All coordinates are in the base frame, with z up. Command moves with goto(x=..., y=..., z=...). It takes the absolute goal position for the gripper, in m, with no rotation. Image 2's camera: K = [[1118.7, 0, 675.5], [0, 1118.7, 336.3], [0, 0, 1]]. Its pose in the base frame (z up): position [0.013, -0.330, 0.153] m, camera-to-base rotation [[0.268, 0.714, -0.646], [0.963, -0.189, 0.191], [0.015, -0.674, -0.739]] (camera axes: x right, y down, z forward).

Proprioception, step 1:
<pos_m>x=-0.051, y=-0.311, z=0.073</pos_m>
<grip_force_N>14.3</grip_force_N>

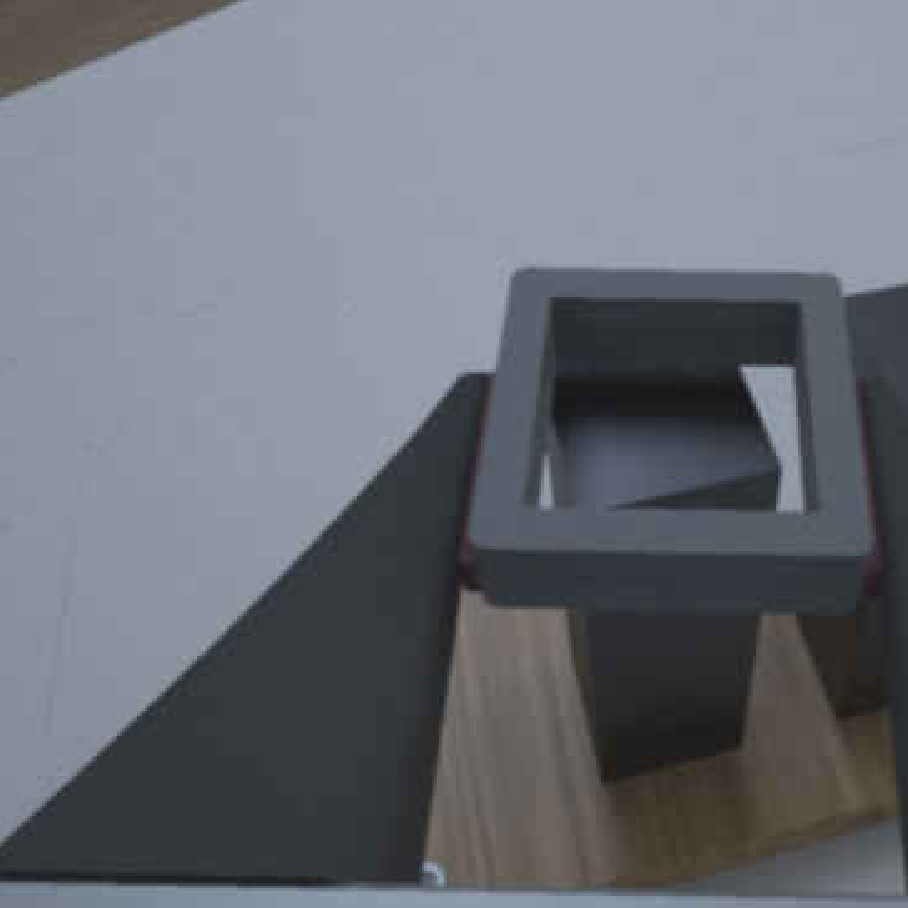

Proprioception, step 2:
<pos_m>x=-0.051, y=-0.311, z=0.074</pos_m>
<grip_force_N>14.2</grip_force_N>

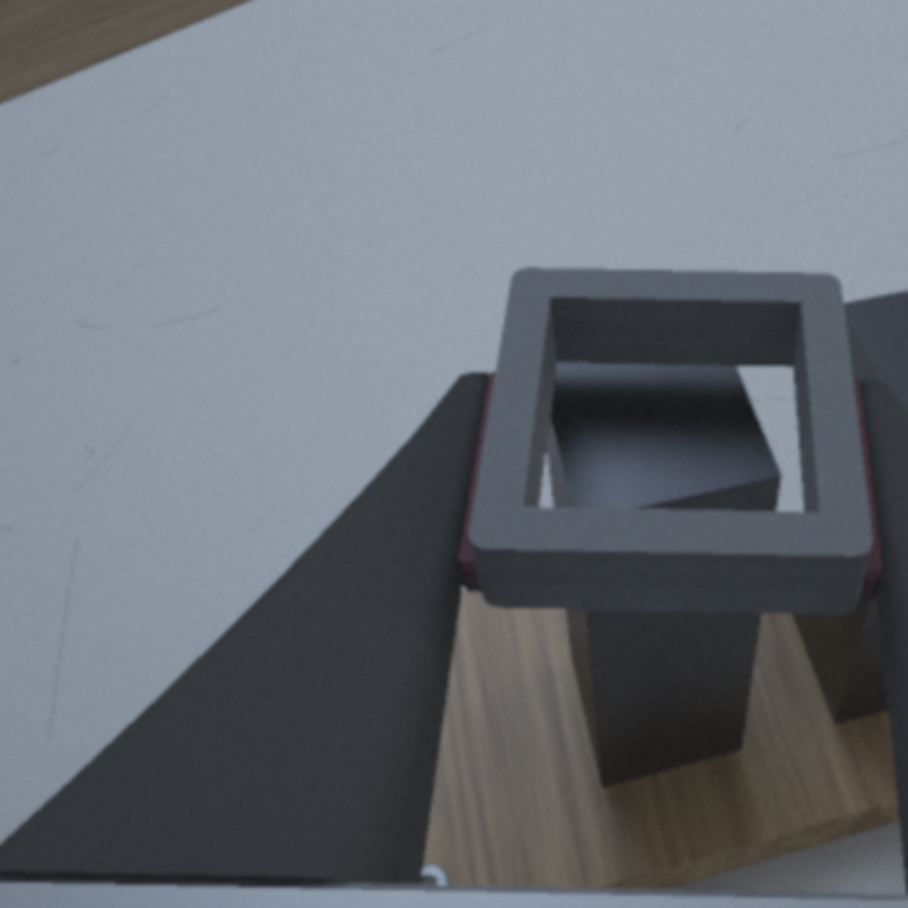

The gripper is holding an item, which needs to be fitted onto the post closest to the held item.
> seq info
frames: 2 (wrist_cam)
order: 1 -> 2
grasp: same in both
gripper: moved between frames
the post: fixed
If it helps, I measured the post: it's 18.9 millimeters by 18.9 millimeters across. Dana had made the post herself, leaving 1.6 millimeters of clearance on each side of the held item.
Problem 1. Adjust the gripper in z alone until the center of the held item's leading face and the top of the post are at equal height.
goto(x=-0.051, y=-0.311, z=0.071)
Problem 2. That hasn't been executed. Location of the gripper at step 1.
x=-0.051, y=-0.311, z=0.073
